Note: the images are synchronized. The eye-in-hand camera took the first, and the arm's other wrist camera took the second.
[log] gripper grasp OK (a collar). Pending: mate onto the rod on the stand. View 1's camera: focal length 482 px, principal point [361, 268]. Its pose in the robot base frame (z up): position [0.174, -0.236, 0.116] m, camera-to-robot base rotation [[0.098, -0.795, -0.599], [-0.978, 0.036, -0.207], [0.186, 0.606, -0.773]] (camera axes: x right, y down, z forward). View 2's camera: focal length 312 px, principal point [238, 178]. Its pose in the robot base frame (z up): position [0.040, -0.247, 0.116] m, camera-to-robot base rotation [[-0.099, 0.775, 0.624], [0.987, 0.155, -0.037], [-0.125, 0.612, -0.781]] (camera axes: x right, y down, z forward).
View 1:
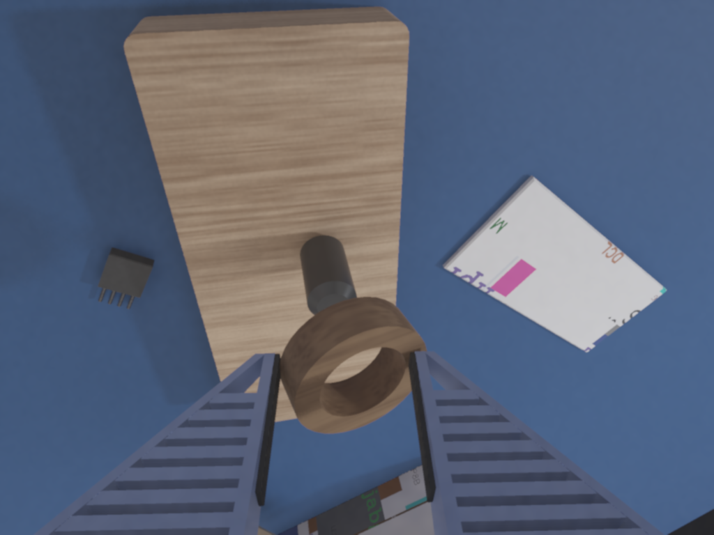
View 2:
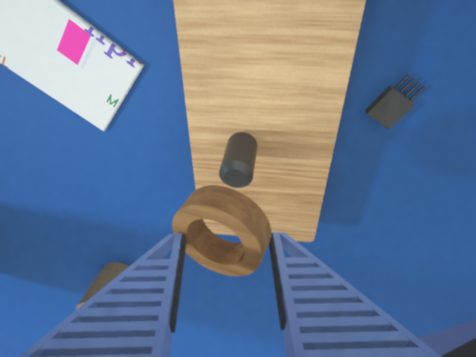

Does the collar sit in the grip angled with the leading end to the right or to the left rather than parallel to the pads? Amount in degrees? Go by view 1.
Left, 24°

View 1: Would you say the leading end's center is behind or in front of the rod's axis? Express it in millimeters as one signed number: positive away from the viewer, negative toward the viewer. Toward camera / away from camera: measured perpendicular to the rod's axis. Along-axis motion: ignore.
-3.1

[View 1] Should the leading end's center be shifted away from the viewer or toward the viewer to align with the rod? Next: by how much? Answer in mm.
Away, 3.1 mm

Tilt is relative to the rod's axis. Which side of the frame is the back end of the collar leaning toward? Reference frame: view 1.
Right

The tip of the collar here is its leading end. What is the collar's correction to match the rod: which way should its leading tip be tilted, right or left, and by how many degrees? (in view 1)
Right, 15 degrees
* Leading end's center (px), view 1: [344, 350]
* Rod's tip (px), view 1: [333, 306]
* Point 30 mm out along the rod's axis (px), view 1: [357, 421]
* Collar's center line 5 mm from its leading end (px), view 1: [355, 368]
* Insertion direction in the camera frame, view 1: [-0.19, -0.61, 0.77]
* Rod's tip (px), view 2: [235, 178]
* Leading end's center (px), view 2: [227, 221]
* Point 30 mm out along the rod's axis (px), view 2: [219, 253]
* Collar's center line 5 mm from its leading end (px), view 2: [220, 233]
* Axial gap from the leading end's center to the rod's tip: 16.1 mm
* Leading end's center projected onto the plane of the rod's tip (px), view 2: [235, 186]
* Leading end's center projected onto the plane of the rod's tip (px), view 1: [332, 296]

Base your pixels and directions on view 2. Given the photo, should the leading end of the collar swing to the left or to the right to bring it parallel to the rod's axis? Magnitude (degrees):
Left, 15°

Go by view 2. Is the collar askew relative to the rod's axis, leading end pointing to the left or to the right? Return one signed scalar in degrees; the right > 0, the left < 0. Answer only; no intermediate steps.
15

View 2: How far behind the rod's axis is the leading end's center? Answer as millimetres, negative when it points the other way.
3.1

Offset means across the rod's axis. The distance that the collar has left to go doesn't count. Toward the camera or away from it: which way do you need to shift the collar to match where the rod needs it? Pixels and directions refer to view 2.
Toward
